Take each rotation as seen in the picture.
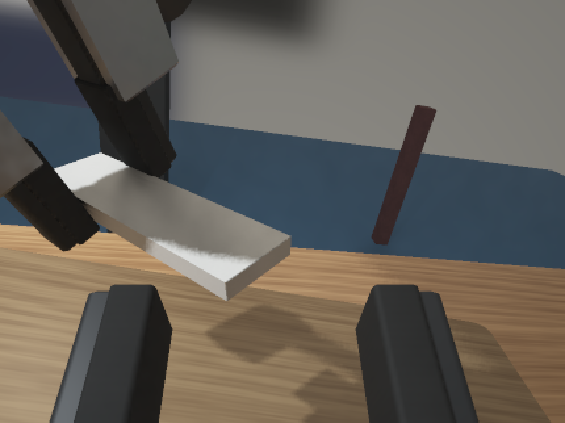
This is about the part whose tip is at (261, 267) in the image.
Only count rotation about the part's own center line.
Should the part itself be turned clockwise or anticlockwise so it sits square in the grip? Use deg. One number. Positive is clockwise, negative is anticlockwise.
-17
